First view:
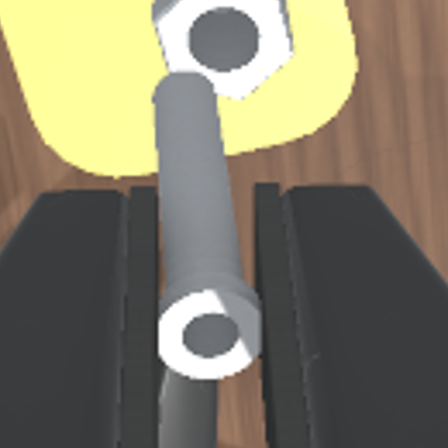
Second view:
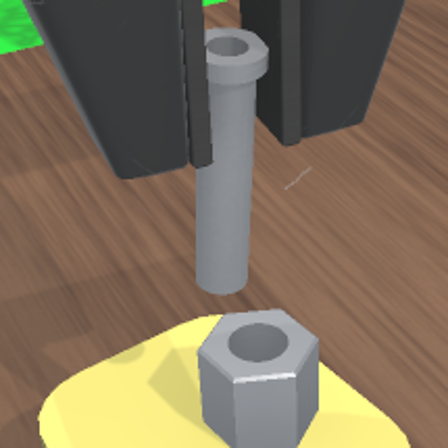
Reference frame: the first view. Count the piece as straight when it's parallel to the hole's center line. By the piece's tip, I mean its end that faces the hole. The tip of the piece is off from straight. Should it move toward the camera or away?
away

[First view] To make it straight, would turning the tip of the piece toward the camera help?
No

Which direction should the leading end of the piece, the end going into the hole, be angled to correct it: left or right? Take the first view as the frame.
right

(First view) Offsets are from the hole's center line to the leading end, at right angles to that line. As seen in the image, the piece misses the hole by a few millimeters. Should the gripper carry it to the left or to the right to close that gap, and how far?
To the right, 4.2 mm
